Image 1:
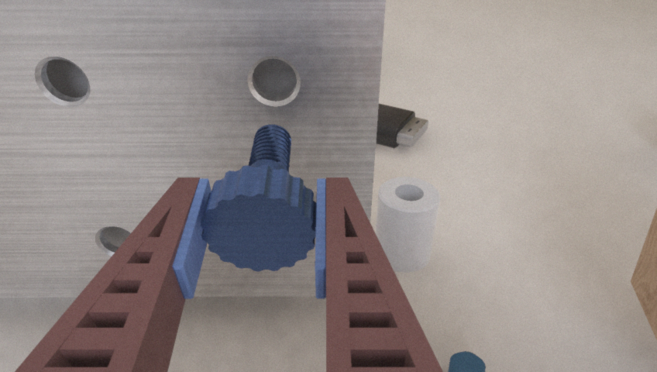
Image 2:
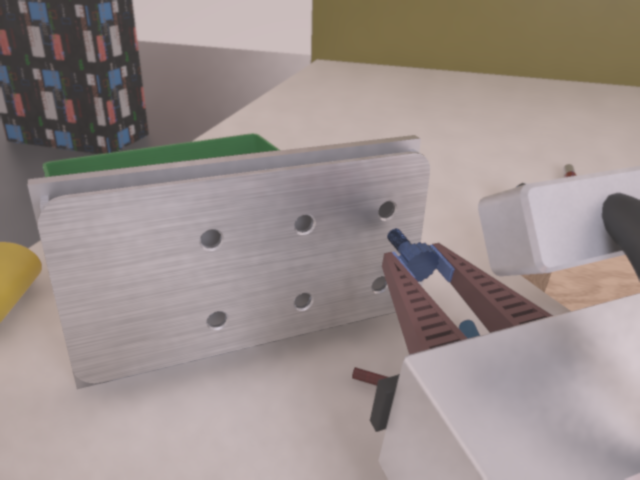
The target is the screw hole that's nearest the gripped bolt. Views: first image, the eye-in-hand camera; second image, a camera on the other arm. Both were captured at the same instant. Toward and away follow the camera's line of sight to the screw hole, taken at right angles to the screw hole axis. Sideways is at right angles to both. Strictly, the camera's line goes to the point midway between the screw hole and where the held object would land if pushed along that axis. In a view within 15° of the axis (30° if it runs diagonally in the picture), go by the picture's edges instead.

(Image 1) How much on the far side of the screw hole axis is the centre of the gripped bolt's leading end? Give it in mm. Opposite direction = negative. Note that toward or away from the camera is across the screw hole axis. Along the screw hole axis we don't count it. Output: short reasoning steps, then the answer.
Image 1: leading end at (273, 138), screw hole at (274, 82)
Image 2: leading end at (393, 234), screw hole at (387, 210)
Let g be the gap along the axis, d the offset away from image 1's camera, and s the offset to the right in image 1
s ≈ 2.3 mm
In image 1 it looks 11.4 mm out along the axis: 0.38 g + 0.93 d - 0.03 s = 11.4
In image 2 it looks 9.9 mm out along the axis: 0.64 g + 0.36 d + 0.68 s = 9.9
Solving: g = 7.9 mm, d = 9.1 mm
=> 9.1
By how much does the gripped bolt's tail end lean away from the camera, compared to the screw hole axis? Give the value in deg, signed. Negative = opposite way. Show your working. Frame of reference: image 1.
If it were straight, the gripped bolt would be seen about 29° from end-on
It's seen about 37° from end-on
Its tail end leans 37 - 29 = 8° further from the camera, so its leading end points nearer to the camera
=> 8
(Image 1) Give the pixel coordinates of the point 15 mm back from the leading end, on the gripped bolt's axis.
(266, 186)
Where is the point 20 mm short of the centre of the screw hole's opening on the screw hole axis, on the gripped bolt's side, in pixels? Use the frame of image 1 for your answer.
(264, 124)
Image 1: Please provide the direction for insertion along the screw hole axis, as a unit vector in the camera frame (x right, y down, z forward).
[-0.01, -0.56, 0.83]
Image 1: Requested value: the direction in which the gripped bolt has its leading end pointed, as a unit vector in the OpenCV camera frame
[0.00, -0.67, 0.74]
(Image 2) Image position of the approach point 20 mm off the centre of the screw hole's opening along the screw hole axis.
(408, 228)
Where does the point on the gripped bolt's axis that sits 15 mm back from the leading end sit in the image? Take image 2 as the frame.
(408, 251)
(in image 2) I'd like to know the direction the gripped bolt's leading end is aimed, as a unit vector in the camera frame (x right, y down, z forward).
[-0.37, -0.56, 0.74]
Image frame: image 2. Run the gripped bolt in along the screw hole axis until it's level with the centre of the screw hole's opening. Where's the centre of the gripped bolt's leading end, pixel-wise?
(385, 227)
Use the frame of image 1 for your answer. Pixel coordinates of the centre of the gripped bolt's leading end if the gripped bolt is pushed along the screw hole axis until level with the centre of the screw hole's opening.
(276, 122)
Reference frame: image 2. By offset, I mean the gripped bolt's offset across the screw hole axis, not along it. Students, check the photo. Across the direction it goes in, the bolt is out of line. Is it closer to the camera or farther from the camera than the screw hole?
Farther
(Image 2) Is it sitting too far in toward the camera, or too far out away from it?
Too far out away from it
